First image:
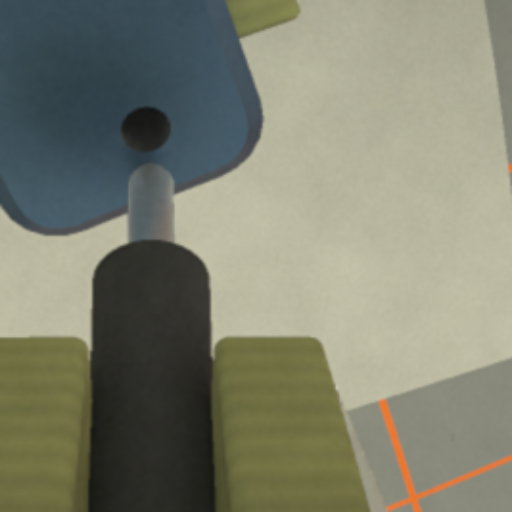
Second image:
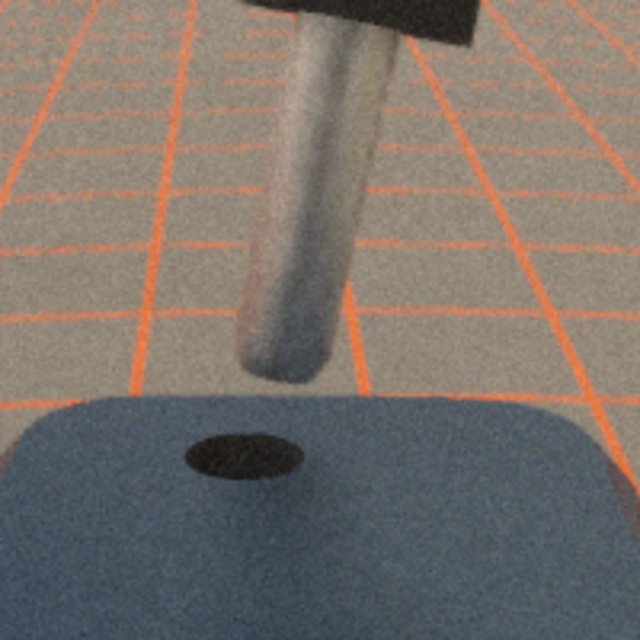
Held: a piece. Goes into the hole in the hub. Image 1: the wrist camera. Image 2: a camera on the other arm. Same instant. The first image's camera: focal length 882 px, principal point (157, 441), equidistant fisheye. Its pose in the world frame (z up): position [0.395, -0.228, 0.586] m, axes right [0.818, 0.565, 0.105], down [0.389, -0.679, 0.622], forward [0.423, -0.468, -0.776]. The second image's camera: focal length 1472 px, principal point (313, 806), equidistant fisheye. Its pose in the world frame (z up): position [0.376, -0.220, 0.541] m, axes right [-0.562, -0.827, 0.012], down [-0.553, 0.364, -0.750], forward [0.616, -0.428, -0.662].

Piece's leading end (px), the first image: (151, 175)
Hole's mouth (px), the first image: (145, 129)
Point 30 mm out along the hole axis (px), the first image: (215, 347)
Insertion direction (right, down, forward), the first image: [-0.13, -0.67, 0.73]
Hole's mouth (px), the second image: (244, 455)
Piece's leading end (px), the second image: (276, 373)
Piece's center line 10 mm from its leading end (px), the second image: (333, 98)
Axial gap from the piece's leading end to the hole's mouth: 1.8 mm
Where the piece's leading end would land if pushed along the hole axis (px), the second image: (276, 420)
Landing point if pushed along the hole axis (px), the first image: (148, 166)
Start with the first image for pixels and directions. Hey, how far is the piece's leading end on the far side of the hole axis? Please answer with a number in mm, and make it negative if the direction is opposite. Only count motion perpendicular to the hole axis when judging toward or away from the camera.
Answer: 3.3
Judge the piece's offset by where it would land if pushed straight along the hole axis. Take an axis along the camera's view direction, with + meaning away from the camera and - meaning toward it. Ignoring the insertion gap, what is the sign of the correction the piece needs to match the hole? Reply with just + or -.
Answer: -
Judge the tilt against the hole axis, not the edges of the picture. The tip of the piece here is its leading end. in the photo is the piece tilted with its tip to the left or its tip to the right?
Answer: right
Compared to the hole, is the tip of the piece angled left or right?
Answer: Right.
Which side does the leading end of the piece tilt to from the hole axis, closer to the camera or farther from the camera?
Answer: Closer
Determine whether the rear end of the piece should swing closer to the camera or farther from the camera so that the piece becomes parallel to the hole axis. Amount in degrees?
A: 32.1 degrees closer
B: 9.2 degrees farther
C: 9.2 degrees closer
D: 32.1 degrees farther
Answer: C
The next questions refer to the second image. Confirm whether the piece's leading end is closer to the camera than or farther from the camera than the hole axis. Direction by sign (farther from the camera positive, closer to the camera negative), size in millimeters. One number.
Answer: 3.2
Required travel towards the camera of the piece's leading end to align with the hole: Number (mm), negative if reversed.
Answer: 3.2
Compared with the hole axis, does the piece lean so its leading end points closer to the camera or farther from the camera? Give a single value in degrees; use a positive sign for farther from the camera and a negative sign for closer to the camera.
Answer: -7.9
